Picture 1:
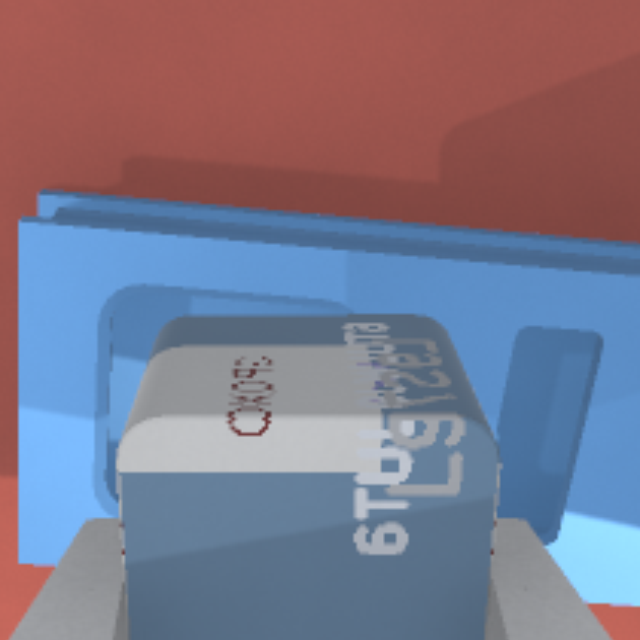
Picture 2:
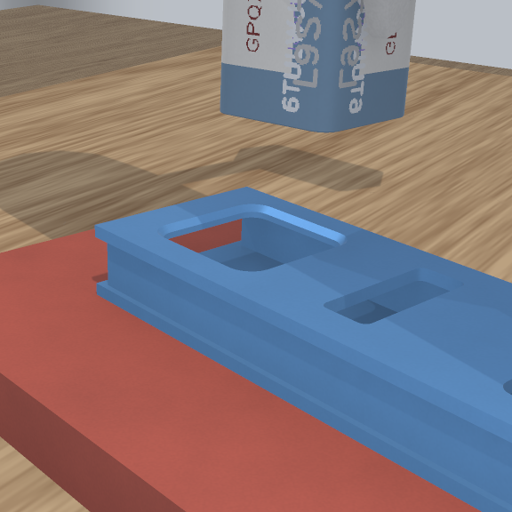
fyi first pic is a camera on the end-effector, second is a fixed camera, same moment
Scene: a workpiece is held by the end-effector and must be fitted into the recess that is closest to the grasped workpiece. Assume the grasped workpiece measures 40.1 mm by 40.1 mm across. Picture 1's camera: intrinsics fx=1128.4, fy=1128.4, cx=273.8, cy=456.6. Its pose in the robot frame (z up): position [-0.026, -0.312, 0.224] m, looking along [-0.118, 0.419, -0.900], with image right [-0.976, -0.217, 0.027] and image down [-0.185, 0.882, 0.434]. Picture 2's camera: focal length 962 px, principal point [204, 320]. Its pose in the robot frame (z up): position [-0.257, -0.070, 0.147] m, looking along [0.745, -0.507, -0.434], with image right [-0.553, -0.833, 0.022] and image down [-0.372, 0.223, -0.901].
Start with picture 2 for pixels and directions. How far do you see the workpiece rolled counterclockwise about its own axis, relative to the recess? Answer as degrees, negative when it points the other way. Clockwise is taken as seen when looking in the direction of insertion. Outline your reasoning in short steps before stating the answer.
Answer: Across its leading end, its midline runs from [258, 103] to [370, 124]
Matched to the recess, that would run from [262, 103] to [366, 125]
So it's rolled about 6° counterclockwise
Final answer: +6
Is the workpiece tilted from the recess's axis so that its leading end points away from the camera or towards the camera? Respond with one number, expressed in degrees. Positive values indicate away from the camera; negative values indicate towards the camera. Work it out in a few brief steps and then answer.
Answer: Leading end at [311, 113]
20 mm back along its center line: [316, 41]
If it were straight, that would be at [317, 41]
The difference has a component of 0.7 px away from the camera
At about 0.62 px/mm, that's 0.7 / 0.62 = 1.1 mm
Its tail end leans asin(1.1 / 20) = 3° that way, so its leading end points towards the camera
Final answer: -3
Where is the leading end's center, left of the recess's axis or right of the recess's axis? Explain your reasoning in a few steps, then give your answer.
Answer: Leading end at [311, 113], recess at [251, 234]
Gap along the axis ≈ 37.0 mm
Pushed straight in, it lands at [303, 236]
Its miss has a component of 51.4 px right
Scale that way ≈ 3.34 px/mm
Offset = 51.4 / 3.34 = 15.4 mm
Final answer: Right
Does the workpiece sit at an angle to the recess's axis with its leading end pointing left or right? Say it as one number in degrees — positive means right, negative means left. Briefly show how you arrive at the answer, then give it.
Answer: Leading end at [311, 113]
20 mm back along its center line: [316, 41]
If it were straight, that would be at [317, 41]
The difference has a component of 0.2 px left
At about 3.65 px/mm, that's 0.2 / 3.65 = 0.1 mm
Its tail end leans asin(0.1 / 20) = 0° that way
Final answer: 0
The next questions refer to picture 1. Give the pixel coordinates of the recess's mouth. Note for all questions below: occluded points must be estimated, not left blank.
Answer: [225, 416]
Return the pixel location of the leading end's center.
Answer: [302, 452]
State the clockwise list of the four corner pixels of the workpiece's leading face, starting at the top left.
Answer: [152, 314], [454, 313], [438, 578], [165, 578]
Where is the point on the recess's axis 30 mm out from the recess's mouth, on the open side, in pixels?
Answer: [223, 497]
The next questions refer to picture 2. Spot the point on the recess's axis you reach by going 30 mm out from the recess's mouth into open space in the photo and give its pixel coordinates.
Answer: [256, 136]
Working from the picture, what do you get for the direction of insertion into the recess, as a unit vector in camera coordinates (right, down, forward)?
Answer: [-0.02, 0.90, 0.43]
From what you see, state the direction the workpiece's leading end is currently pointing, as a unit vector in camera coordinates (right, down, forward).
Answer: [-0.02, 0.92, 0.39]
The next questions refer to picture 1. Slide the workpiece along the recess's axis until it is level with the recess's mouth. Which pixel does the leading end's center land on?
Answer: [291, 358]
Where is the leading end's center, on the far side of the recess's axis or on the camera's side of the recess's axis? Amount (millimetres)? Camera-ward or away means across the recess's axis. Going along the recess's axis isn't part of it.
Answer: Camera's side, 10.2 mm
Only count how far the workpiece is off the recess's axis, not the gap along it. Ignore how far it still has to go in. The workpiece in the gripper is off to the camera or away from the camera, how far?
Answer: To the camera, 10.2 mm.
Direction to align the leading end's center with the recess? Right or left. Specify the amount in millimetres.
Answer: Left, 11.6 mm
